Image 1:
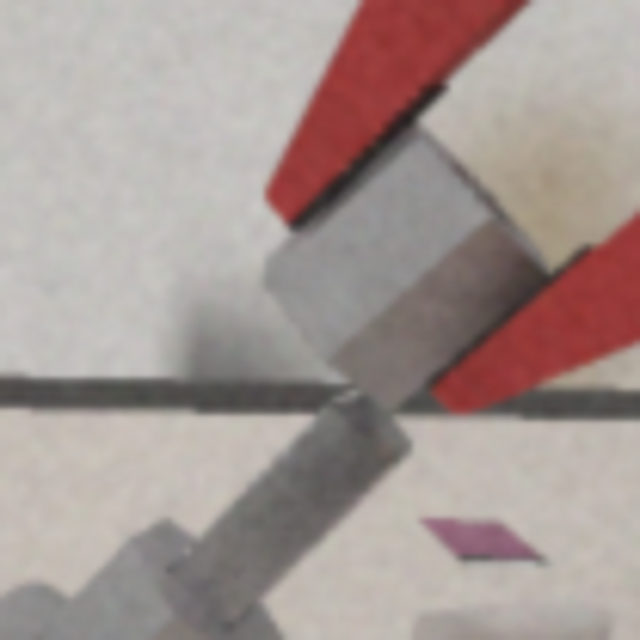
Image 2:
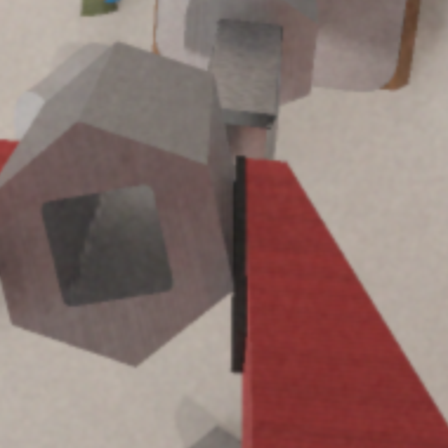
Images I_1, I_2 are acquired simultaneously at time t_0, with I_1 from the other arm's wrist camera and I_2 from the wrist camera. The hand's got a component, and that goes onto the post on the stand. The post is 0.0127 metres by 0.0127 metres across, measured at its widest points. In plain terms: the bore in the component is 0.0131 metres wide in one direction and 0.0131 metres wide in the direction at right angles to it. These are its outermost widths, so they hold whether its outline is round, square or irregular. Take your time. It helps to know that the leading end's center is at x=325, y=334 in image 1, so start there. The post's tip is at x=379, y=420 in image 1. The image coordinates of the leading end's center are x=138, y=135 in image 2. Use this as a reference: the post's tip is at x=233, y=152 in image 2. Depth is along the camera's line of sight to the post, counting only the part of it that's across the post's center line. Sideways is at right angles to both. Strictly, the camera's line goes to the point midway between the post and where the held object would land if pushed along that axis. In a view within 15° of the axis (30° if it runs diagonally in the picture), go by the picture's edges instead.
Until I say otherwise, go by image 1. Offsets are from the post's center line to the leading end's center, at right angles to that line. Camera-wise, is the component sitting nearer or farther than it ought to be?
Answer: farther

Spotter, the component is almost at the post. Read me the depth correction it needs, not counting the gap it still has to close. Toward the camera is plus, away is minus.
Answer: +3.8 mm

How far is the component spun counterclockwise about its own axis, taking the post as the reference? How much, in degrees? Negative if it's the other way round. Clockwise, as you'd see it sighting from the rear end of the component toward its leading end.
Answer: 16

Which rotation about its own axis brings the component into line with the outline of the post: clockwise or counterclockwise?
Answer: Clockwise

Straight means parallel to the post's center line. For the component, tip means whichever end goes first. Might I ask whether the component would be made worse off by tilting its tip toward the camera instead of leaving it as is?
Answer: Yes

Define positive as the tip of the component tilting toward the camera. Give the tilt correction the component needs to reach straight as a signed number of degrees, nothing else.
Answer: -6
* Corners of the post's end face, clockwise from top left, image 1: x=343, y=399, x=363, y=388, x=415, y=440, x=396, y=452
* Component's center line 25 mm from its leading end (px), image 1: x=458, y=217
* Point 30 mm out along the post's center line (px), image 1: x=530, y=270
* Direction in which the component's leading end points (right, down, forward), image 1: [-0.70, 0.64, 0.31]
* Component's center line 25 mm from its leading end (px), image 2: x=113, y=224
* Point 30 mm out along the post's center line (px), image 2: x=213, y=292
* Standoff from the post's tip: 2.6 mm
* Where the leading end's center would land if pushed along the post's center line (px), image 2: x=142, y=126
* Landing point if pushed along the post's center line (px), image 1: x=313, y=346

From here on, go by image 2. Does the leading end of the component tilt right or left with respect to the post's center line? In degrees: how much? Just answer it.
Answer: Left, 3 degrees

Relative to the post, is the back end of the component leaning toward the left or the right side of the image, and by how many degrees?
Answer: Toward the right side, 3 degrees

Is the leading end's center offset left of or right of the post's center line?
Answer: Left

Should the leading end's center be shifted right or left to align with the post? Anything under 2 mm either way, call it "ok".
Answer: Right

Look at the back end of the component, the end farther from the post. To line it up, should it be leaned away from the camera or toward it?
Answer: Away
